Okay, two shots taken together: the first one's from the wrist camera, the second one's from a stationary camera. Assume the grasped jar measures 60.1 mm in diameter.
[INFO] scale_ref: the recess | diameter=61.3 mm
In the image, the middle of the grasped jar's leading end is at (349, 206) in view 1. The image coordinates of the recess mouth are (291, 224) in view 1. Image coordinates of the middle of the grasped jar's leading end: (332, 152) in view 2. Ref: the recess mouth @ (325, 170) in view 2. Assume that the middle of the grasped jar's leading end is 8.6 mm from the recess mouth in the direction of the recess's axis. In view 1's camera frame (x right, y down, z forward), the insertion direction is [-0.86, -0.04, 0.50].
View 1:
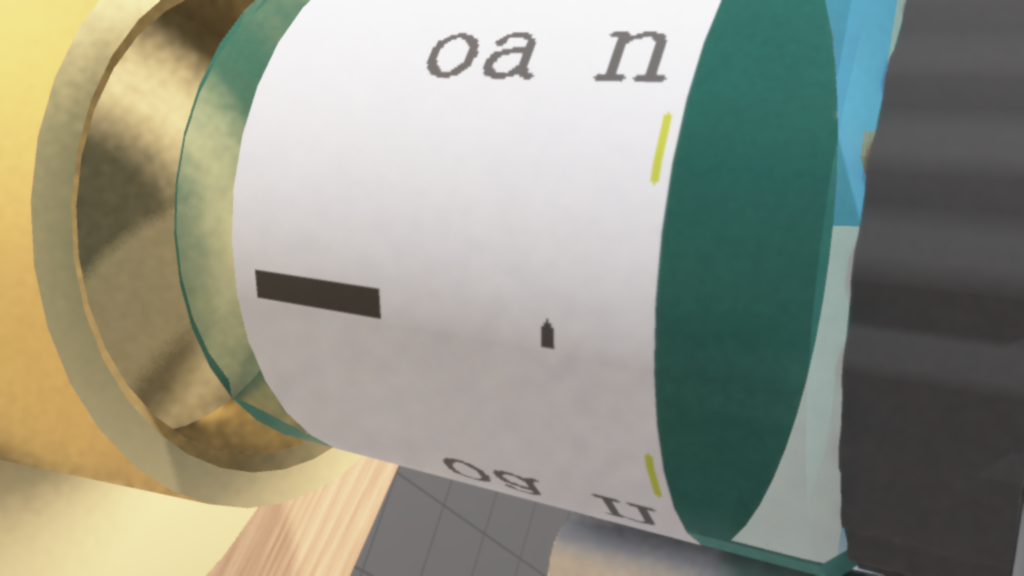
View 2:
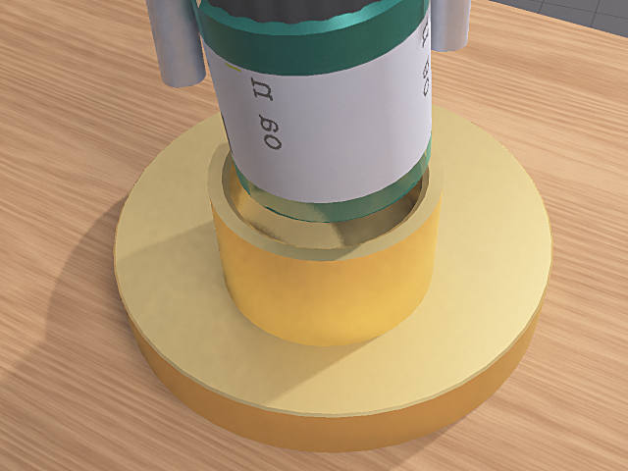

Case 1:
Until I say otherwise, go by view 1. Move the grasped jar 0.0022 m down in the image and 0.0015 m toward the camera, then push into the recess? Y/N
No. Swing the grasped jar's back end 5° up in the image, pivoting on its leading end. Then make that move, and push it straight in.
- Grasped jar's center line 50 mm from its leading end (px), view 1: (724, 246)
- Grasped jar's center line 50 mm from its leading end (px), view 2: (314, 15)
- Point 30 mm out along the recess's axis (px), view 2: (322, 95)
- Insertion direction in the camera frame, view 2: [0.03, 0.66, 0.75]
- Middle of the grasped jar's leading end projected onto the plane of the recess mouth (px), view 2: (333, 172)
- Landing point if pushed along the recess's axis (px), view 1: (299, 207)
